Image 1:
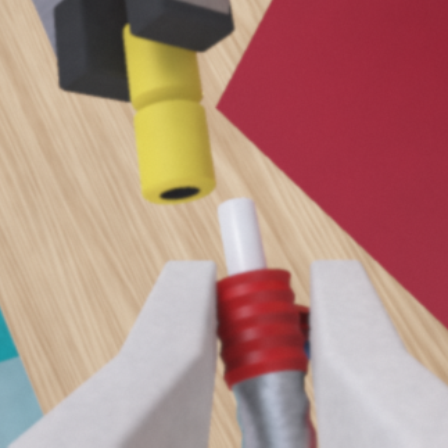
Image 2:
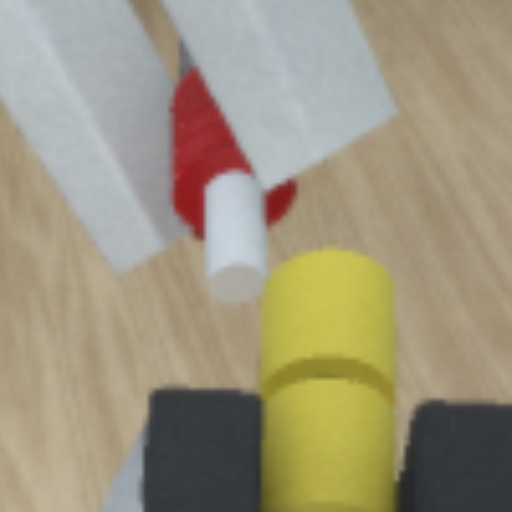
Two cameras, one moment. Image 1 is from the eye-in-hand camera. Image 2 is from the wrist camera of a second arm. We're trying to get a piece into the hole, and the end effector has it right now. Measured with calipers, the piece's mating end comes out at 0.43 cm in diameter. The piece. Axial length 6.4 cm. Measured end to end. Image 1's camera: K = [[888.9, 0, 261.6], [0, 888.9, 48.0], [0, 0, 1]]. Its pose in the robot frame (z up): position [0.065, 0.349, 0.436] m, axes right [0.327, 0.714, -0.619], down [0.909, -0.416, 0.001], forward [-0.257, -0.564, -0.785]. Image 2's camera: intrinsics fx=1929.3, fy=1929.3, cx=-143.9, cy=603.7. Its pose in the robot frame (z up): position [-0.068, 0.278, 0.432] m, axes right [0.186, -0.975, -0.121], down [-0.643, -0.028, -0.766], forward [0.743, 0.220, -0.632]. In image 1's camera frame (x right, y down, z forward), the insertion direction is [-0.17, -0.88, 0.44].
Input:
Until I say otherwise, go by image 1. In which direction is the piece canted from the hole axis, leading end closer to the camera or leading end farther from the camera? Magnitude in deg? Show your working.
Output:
If it were straight, the piece would be seen about 73° from end-on
It's seen about 69° from end-on
Its back end leans 73 - 69 = 4° closer to the camera, so its leading end points farther from the camera
Final answer: Farther, 4 degrees
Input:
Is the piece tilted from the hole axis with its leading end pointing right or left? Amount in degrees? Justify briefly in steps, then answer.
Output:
Leading end at (236, 205)
20 mm back along its center line: (269, 387)
If it were straight, that would be at (265, 389)
The difference has a component of 3.8 px right
At about 9.69 px/mm, that's 3.8 / 9.69 = 0.4 mm
Its back end leans asin(0.4 / 20) = 1° that way, so its leading end points left
Final answer: Left, 1 degree
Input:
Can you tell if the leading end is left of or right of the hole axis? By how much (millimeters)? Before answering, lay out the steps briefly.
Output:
Leading end at (236, 205), hole at (179, 193)
Gap along the axis ≈ 3.3 mm
Pushed straight in, it lands at (231, 178)
Its miss has a component of 53.4 px right
Scale that way ≈ 8.61 px/mm
Offset = 53.4 / 8.61 = 6.2 mm
Final answer: Right, 6.2 mm
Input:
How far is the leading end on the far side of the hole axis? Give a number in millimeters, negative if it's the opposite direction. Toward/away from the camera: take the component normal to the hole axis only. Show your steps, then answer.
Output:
Image 1: leading end at (236, 205), hole at (179, 193)
Image 2: leading end at (237, 284), hole at (328, 292)
Let g be the gap along the axis, d the offset away from image 1's camera, and s the offset to the right in image 1
s ≈ 6.2 mm
In image 1 it looks 2.3 mm out along the axis: 0.95 g + 0.31 d - 0.01 s = 2.3
In image 2 it looks 0.7 mm out along the axis: 0.71 g - 0.51 d - 0.48 s = 0.7
Solving: g = 3.3 mm, d = -2.6 mm
Final answer: -2.6
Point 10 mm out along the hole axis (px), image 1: (191, 278)
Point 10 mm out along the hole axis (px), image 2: (330, 192)
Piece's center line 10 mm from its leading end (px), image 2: (233, 184)
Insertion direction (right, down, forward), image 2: [-0.15, 0.81, -0.57]
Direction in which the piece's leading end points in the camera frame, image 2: [-0.08, 0.83, -0.55]
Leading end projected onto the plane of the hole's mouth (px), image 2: (235, 317)
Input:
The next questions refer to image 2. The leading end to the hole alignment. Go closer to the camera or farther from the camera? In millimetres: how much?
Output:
Closer, 2.5 mm
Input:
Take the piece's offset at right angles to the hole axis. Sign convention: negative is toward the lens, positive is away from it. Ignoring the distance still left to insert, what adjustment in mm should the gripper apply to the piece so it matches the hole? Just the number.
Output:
-2.5
